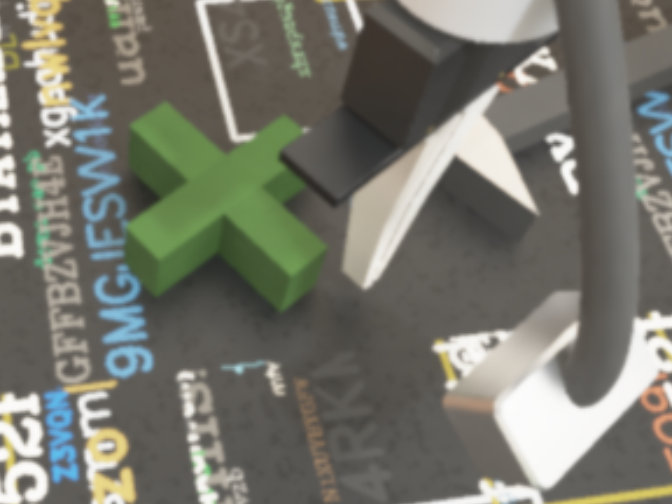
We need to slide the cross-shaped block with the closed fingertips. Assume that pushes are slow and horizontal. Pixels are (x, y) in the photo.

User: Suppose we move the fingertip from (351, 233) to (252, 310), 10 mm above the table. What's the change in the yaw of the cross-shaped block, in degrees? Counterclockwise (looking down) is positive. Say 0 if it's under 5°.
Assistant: -37

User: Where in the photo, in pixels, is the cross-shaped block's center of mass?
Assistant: (221, 204)

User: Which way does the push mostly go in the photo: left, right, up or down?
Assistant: left
